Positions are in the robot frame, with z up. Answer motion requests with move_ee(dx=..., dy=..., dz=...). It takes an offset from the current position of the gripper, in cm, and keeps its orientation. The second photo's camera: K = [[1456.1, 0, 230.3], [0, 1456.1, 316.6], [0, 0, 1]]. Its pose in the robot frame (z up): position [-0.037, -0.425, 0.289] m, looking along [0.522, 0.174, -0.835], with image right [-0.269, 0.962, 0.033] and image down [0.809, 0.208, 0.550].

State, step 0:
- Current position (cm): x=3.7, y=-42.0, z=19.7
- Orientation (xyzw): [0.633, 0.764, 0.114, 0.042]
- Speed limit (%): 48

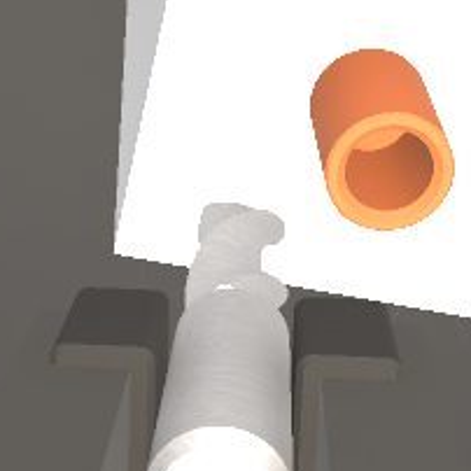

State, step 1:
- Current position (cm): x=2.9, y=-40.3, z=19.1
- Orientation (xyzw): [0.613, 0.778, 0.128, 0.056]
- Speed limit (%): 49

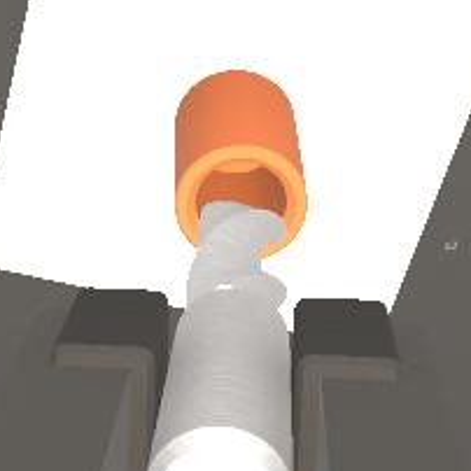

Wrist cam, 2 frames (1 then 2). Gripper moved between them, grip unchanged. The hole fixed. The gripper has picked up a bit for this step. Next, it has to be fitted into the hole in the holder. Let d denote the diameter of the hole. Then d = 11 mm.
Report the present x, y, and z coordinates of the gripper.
x=2.9, y=-40.3, z=19.1

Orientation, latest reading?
[0.613, 0.778, 0.128, 0.056]

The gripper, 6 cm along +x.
move_ee(dx=6.0, dy=0.0, dz=0.0)

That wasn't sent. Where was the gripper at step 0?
x=3.7, y=-42.0, z=19.7

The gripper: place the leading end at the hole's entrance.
move_ee(dx=0.0, dy=0.0, dz=-0.4)
